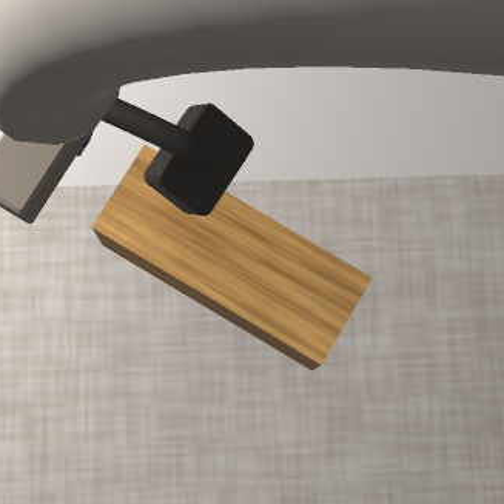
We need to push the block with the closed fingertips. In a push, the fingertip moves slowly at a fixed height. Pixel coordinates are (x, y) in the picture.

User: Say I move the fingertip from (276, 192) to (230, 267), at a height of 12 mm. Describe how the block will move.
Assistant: It slides along with almost no turn.
